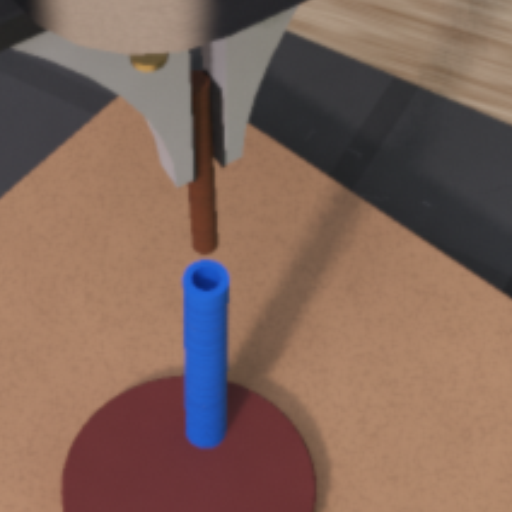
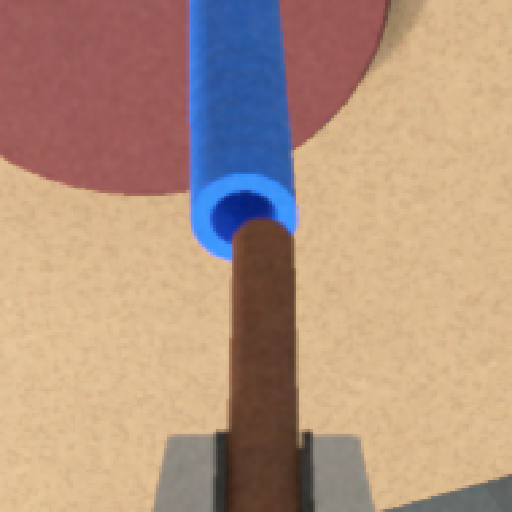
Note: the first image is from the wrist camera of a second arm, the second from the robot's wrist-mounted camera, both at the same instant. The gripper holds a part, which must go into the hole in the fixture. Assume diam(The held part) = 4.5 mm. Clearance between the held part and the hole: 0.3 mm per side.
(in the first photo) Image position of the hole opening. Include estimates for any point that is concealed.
(205, 278)
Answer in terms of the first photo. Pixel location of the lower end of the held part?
(205, 245)
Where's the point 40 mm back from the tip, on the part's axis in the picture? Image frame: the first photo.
(195, 95)
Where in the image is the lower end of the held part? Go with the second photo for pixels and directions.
(263, 240)
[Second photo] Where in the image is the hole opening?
(244, 218)
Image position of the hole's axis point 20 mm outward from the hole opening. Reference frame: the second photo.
(252, 386)
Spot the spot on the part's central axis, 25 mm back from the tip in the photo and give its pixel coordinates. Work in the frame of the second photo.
(263, 466)
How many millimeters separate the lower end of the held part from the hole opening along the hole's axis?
6.3 mm
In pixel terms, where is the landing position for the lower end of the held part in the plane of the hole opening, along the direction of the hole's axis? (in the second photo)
(260, 192)
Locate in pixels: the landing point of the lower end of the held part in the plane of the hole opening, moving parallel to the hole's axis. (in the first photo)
(205, 266)
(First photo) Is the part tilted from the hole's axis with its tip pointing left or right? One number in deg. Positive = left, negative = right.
-2
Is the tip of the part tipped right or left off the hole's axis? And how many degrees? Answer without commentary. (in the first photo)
right, 2°
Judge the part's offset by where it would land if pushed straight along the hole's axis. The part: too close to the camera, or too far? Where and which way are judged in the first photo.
Too far
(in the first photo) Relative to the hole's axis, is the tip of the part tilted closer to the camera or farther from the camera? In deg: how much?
0°
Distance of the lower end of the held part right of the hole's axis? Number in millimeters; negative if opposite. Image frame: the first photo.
-0.1
